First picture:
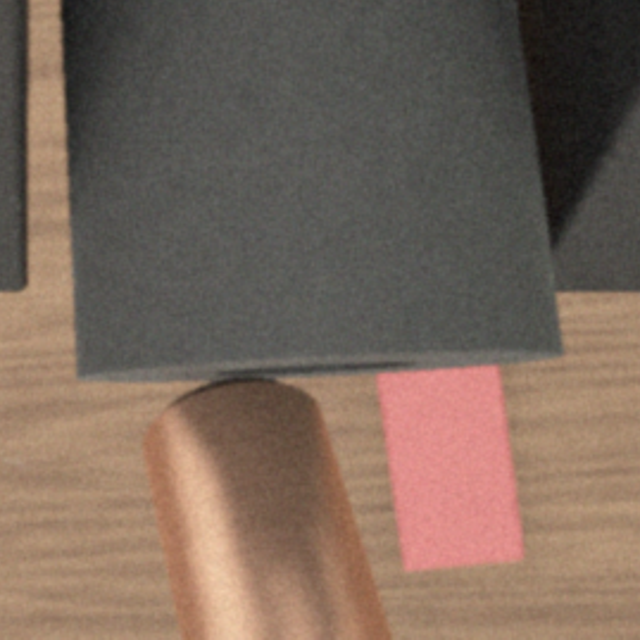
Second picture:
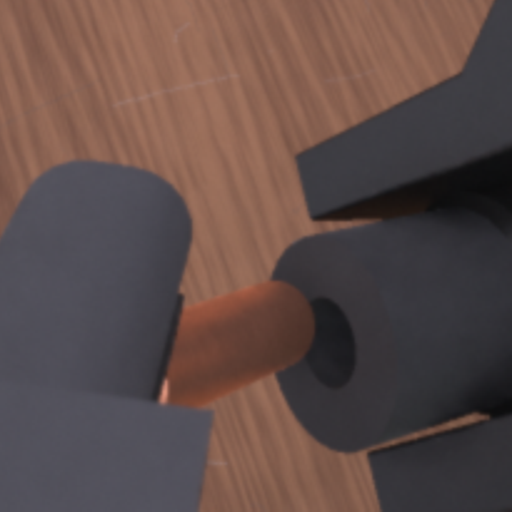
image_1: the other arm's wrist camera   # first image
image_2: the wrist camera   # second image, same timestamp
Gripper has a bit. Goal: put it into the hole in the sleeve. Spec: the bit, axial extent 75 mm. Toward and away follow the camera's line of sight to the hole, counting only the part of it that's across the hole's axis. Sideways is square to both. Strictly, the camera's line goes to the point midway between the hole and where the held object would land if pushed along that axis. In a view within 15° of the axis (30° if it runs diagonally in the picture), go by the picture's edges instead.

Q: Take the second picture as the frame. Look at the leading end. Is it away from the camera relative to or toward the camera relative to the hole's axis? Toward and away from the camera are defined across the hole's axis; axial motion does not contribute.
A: away
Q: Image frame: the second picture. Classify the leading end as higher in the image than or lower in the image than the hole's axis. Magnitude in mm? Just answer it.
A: higher, 3.2 mm
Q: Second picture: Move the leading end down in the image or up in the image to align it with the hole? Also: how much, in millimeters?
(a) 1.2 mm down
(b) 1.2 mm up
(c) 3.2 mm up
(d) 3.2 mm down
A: d
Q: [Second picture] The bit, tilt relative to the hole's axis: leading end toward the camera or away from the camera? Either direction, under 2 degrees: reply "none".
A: away
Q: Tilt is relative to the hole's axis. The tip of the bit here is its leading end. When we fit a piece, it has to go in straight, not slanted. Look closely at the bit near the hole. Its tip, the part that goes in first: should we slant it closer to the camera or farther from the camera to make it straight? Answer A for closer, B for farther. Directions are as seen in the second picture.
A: A
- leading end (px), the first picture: (228, 417)
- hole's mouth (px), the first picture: (313, 368)
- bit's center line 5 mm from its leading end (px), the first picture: (252, 510)
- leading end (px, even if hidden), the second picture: (278, 322)
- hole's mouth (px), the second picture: (327, 342)
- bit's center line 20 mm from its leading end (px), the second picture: (190, 357)
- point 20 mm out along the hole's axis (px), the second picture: (162, 386)
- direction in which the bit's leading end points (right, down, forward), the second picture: [0.36, 0.11, 0.93]
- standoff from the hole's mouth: 2.0 mm
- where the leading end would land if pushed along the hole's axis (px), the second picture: (293, 319)
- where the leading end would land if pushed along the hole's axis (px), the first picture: (225, 376)
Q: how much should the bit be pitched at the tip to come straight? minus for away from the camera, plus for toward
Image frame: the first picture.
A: +28.8°
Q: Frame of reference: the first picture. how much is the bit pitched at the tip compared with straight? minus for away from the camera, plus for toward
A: -28.8°
